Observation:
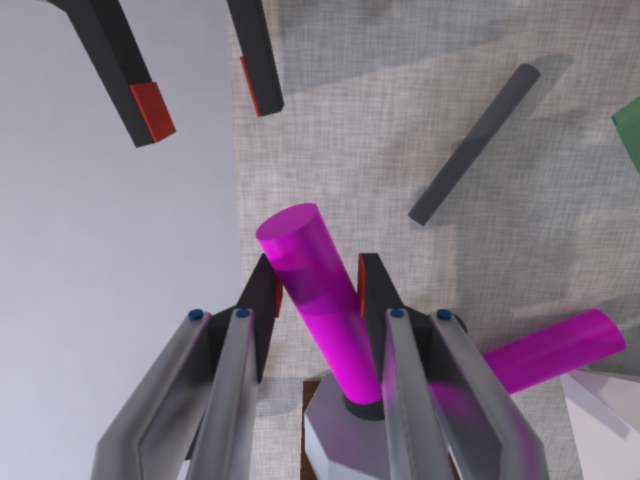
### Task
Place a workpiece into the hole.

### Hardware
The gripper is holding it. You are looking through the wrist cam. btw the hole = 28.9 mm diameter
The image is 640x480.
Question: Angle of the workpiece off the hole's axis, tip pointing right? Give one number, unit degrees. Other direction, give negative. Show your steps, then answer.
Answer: Tip at (367, 380)
50 mm back along its center line: (333, 312)
If it were straight, that would be at (372, 298)
The difference has a component of 37.5 px left
At about 2.1 px/mm, that's 37.5 / 2.1 = 17.9 mm
Its rear end leans asin(17.9 / 50) = 21° that way, so its tip points right
Answer: 21
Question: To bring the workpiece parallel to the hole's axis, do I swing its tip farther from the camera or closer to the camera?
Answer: Closer
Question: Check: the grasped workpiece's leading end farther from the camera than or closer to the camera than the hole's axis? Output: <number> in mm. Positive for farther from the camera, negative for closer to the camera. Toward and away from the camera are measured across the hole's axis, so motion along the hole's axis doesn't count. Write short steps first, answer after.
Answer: Tip at (367, 380), hole at (369, 397)
Gap along the axis ≈ 14.8 mm
Pushed straight in, it lands at (366, 401)
Its miss has a component of 4.4 px closer to the camera
Scale that way ≈ 1.39 px/mm
Offset = 4.4 / 1.39 = 3.2 mm
Answer: -3.2
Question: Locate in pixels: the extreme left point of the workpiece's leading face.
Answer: (343, 383)
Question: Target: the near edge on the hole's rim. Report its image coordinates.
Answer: (368, 419)
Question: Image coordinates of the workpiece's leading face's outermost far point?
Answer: (367, 359)
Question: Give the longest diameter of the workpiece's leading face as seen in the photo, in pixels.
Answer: 52
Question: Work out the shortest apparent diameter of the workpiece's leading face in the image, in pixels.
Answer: 42
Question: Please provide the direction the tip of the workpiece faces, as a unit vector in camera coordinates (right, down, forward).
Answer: [0.38, 0.81, 0.44]
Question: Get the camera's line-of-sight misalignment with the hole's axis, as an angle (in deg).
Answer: 46
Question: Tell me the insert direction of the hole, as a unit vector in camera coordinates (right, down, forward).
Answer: [0.00, 0.94, 0.35]
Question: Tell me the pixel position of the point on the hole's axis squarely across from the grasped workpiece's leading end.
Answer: (371, 376)
